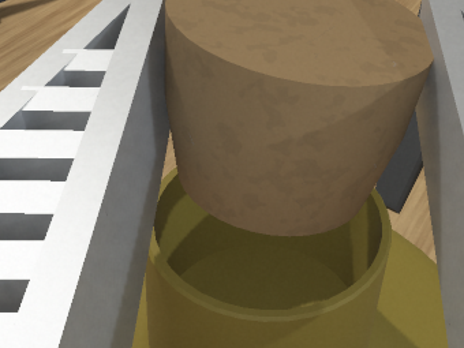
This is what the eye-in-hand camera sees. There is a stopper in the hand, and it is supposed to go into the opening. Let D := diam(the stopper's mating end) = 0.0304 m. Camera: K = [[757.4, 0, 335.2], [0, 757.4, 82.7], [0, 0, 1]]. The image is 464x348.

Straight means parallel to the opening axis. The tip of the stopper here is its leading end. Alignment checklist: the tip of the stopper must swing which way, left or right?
right
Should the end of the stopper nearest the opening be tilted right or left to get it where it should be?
right
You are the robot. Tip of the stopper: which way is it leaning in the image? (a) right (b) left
b
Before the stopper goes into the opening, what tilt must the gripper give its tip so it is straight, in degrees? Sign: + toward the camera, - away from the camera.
-7°
